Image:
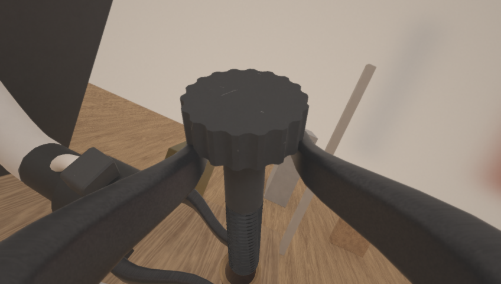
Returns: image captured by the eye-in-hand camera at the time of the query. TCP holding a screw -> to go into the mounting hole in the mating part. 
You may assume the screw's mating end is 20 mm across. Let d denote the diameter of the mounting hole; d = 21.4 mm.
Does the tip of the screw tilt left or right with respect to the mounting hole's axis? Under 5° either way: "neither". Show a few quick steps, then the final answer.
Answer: Tip at (243, 261)
50 mm back along its center line: (244, 215)
If it were straight, that would be at (240, 229)
The difference has a component of 4.8 px right
At about 1.88 px/mm, that's 4.8 / 1.88 = 2.6 mm
Its back end leans asin(2.6 / 50) = 3° that way, so its tip points left
Final answer: neither
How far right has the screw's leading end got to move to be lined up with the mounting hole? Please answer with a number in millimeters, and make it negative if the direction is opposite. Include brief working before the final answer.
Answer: Tip at (243, 261), mounting hole at (240, 269)
Gap along the axis ≈ 12.0 mm
Pushed straight in, it lands at (244, 267)
Its miss has a component of 4.2 px right
Scale that way ≈ 1.46 px/mm
Offset = 4.2 / 1.46 = 2.9 mm
Final answer: -2.9
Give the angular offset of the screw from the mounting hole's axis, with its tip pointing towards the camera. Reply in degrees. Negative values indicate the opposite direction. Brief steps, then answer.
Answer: If it were straight, the screw would be seen about 18° from end-on
It's seen about 27° from end-on
Its back end leans 27 - 18 = 9° farther from the camera, so its tip points closer to the camera
Final answer: 9
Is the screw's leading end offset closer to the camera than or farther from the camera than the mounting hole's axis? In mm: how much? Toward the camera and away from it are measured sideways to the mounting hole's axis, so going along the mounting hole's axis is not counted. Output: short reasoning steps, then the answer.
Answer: Tip at (243, 261), mounting hole at (240, 269)
Gap along the axis ≈ 12.0 mm
Pushed straight in, it lands at (244, 267)
Its miss has a component of 1.5 px farther from the camera
Scale that way ≈ 1.52 px/mm
Offset = 1.5 / 1.52 = 1.0 mm
Final answer: 1.0 mm farther
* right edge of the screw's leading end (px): (257, 259)
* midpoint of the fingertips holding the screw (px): (249, 143)
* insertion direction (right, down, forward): [0.01, 0.65, 0.76]
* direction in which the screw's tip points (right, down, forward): [-0.02, 0.77, 0.64]
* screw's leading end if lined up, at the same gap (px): (239, 263)
